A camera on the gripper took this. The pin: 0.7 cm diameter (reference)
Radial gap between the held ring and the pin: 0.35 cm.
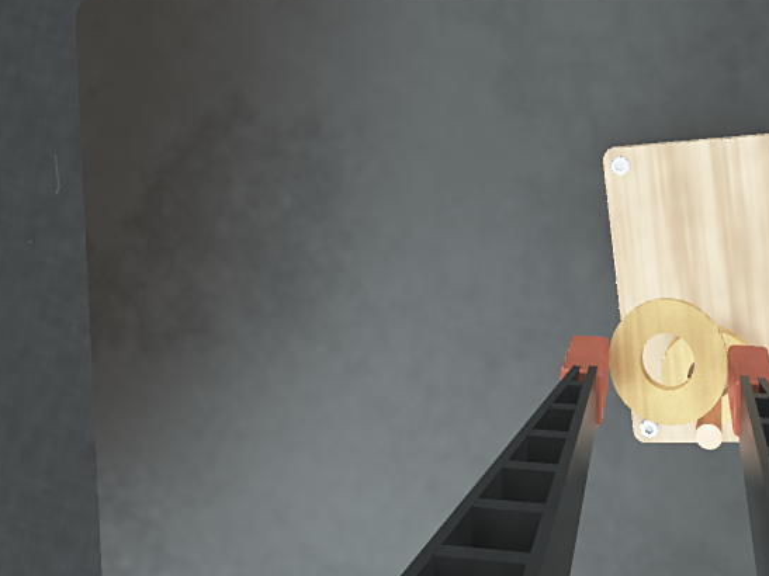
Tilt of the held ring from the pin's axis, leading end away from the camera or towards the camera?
Away
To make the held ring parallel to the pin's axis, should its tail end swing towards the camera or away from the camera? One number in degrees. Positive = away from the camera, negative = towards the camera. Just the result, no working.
13
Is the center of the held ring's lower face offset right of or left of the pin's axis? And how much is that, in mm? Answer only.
12.0 mm left
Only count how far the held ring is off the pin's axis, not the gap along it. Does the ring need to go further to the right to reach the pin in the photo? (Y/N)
Y
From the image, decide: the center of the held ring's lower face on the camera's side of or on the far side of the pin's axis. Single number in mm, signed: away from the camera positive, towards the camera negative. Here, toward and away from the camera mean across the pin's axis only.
-21.9
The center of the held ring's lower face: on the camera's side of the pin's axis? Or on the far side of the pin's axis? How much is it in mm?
21.9 mm to the camera's side
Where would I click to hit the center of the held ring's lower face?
[669, 358]
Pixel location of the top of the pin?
[708, 436]
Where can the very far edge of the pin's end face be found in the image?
[707, 449]
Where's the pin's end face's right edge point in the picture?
[722, 438]
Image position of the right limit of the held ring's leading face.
[728, 367]
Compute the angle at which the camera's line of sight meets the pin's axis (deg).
31
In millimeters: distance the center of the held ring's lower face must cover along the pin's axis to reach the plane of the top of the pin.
3.7 mm
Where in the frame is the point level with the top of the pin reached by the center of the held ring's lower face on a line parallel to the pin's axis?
[670, 351]
